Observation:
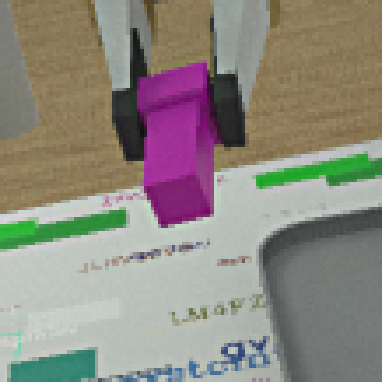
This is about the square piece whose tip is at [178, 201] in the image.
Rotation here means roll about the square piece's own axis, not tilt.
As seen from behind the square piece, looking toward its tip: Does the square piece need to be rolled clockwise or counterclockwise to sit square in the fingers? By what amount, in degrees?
counterclockwise, 8 degrees
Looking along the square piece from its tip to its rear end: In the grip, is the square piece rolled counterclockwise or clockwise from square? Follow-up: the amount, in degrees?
counterclockwise, 8 degrees
